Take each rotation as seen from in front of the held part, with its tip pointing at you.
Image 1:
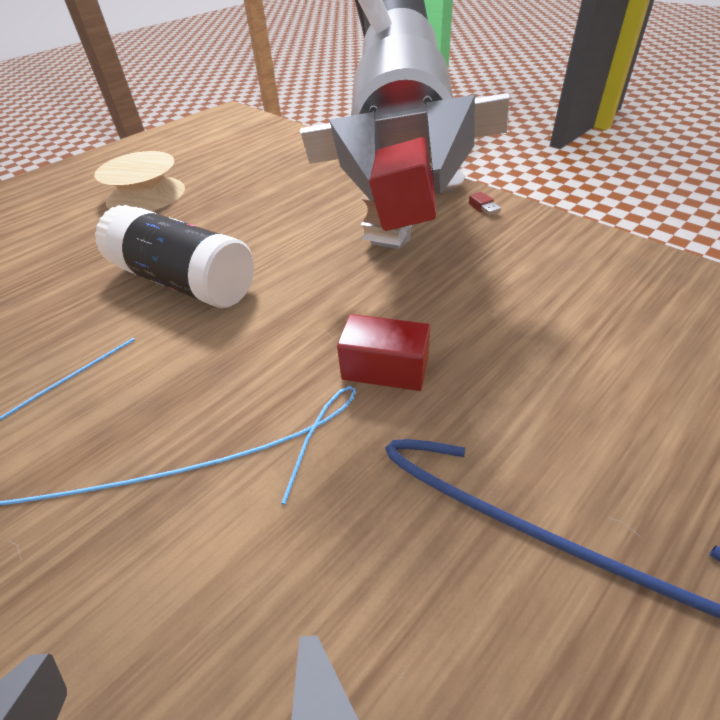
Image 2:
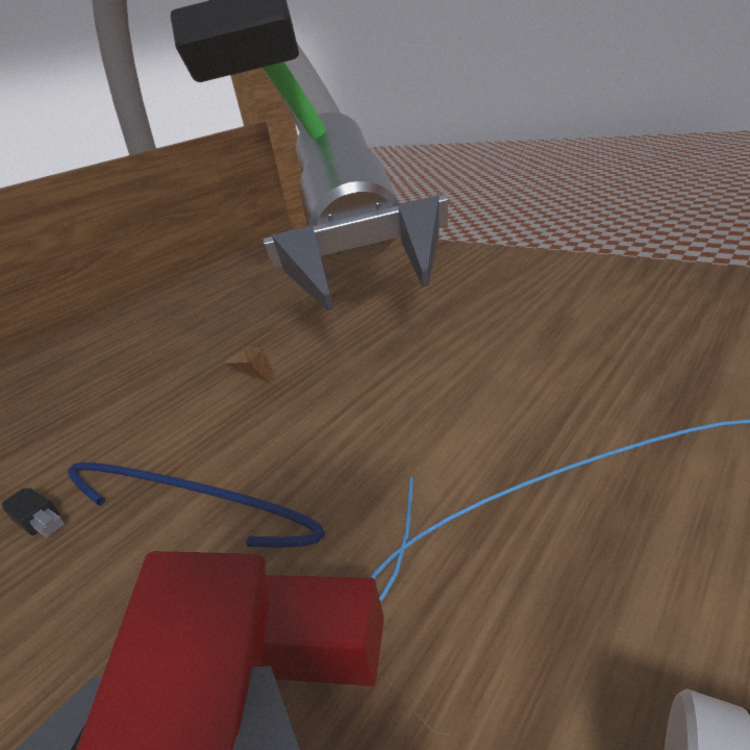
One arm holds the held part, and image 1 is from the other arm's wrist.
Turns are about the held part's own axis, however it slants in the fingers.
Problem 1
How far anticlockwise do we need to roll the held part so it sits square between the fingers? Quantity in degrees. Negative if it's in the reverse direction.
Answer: -7
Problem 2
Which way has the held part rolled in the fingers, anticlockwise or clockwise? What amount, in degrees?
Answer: Anticlockwise, 7 degrees
